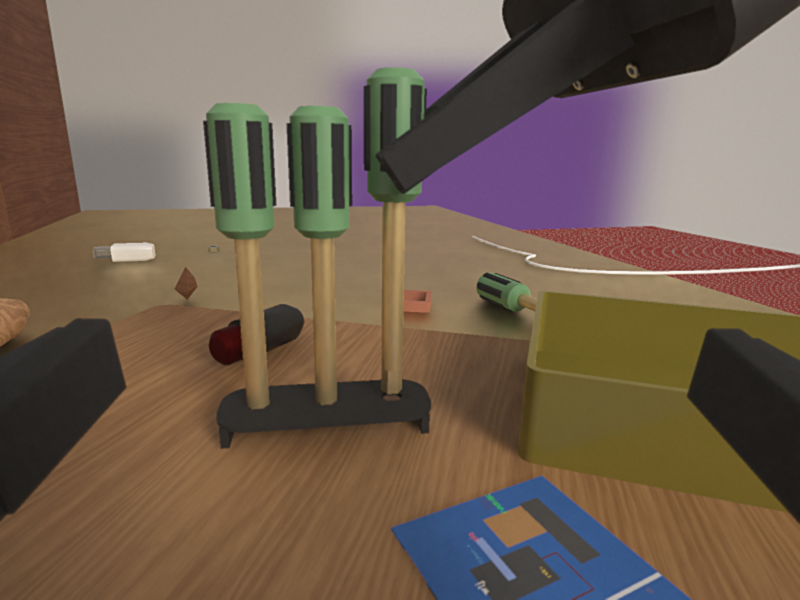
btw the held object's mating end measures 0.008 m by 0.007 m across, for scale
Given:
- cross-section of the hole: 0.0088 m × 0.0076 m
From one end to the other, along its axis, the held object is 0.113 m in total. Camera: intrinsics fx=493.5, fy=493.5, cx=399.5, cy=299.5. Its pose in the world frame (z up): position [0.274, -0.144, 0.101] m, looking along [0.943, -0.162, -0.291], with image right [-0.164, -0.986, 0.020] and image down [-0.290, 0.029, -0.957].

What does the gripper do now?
It's lined up and straight, so guide it straight in.

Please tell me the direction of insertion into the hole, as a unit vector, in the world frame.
[0.00, 0.00, -1.00]

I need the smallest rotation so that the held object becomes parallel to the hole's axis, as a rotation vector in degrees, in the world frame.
[0, 0, 0]

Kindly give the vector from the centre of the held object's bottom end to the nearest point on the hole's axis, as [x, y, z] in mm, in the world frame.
[0.0, -0.1, 0.0]

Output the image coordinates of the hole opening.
(391, 395)

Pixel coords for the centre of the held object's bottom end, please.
(391, 390)

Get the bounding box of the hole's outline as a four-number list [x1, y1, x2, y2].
[381, 390, 402, 400]

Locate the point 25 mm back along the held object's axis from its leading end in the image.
(392, 329)

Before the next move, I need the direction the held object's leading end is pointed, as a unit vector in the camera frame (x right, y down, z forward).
[-0.02, 0.96, 0.29]

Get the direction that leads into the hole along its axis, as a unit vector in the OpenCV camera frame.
[-0.02, 0.96, 0.29]

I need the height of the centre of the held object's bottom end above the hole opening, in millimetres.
2

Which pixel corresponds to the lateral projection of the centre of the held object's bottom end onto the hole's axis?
(391, 390)

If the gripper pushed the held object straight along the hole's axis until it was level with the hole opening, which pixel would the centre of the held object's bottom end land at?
(391, 395)

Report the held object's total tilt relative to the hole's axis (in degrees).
0
